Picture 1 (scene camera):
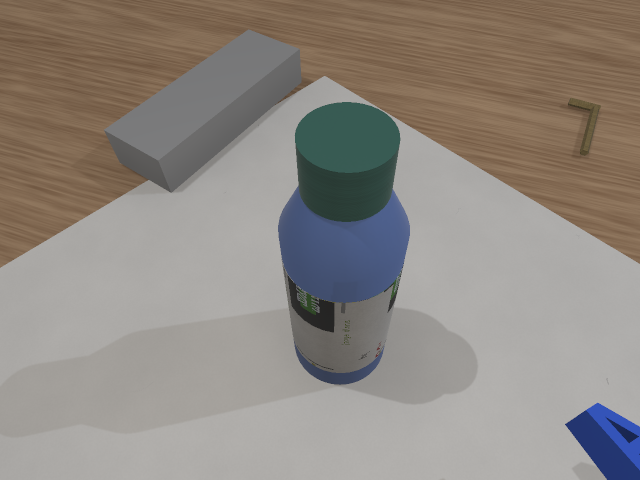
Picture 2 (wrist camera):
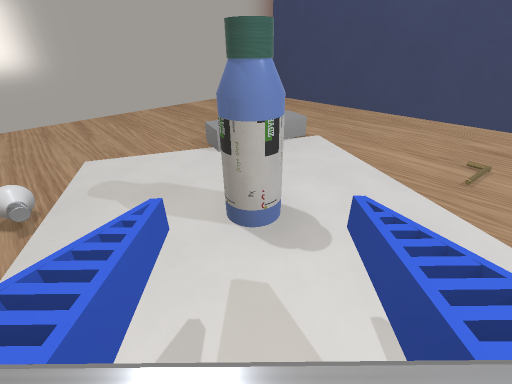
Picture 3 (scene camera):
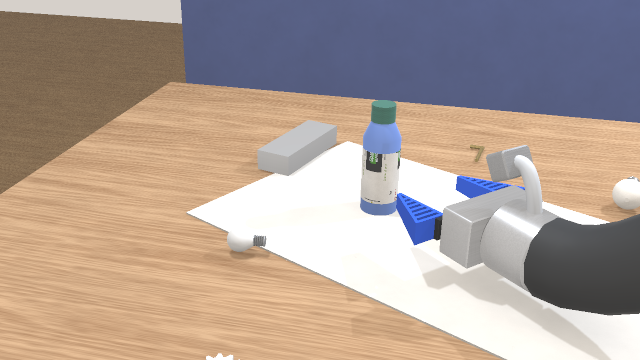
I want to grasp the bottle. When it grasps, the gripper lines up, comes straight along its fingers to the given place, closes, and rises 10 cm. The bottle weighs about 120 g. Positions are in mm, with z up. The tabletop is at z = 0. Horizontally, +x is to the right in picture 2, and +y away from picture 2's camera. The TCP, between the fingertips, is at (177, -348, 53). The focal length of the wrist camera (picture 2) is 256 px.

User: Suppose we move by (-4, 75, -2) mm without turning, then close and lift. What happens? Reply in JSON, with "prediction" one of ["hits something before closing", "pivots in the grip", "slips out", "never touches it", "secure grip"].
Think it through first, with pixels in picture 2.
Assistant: Open fingertips: (193, 154) and (309, 153)
Their height above the table: 51 mm
Way in: clear.
The fingers overlap it by 16 mm from their tips.
Width at the pads: 41 mm
Once gripped, the pads press on it about 15° from head-on.
Weight: about 120 g
Center of mass: (251, 143)
The pads can hold that.
Answer: {"prediction": "secure grip"}
